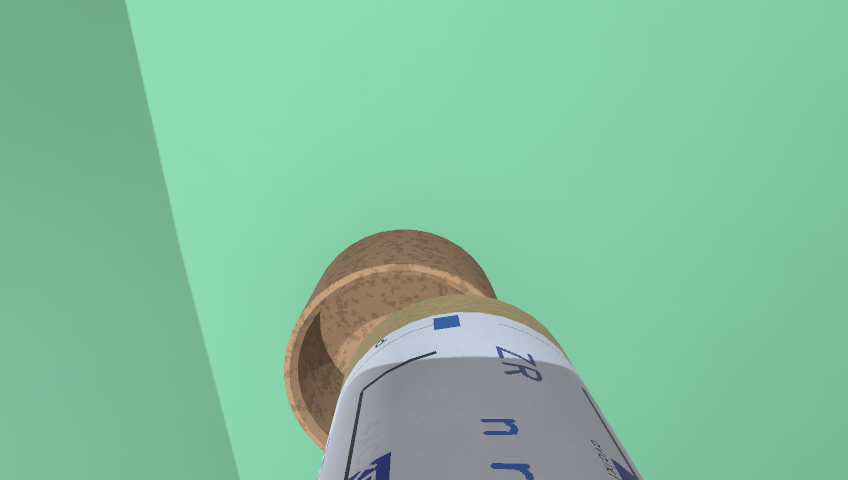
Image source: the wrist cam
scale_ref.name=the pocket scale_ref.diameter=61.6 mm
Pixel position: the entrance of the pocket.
[402, 377]
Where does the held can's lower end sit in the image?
[457, 400]
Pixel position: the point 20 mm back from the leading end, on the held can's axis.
[465, 452]
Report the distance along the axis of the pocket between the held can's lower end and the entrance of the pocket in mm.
25 mm
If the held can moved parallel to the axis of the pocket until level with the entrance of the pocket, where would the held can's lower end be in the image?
[450, 354]
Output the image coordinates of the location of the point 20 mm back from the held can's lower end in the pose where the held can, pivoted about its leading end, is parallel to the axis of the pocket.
[465, 452]
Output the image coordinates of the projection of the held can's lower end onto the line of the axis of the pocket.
[400, 427]
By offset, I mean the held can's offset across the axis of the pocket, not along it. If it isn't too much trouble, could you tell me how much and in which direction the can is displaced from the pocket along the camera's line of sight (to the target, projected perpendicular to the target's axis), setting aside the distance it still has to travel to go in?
7 mm toward the camera
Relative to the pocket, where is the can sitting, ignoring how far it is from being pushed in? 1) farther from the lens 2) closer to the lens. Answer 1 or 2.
2
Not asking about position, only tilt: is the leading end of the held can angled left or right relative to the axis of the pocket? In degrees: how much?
0°
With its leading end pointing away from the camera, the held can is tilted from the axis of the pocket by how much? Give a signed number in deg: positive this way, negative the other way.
0
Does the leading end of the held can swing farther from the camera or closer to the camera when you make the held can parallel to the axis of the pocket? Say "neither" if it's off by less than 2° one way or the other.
neither
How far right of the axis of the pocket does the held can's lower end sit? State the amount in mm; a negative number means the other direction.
+14
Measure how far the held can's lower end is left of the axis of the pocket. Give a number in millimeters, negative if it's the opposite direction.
-14
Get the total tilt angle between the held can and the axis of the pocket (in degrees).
0°
